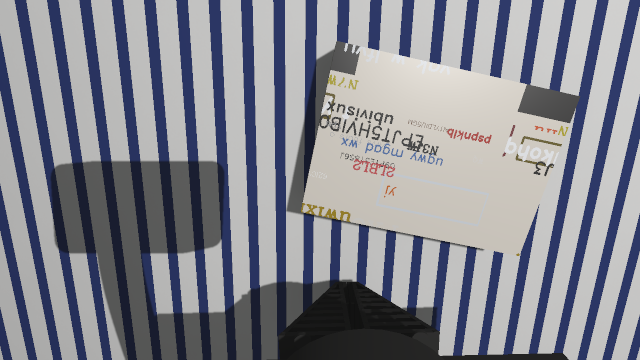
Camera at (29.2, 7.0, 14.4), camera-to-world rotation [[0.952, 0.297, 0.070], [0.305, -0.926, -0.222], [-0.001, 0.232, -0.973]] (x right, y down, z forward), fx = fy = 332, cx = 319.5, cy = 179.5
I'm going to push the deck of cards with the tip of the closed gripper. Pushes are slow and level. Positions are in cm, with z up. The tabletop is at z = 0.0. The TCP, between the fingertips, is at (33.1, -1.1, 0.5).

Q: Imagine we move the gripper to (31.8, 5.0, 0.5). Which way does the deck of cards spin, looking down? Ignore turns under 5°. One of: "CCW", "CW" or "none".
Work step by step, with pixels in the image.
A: The push goes from (346, 296) to (363, 166).
In the image, it goes mostly up.
The center of mass is at (427, 152).
The push's line passes left of the center of mass.
Pushing up, left of the center of mass, turns it clockwise.
Answer: CW
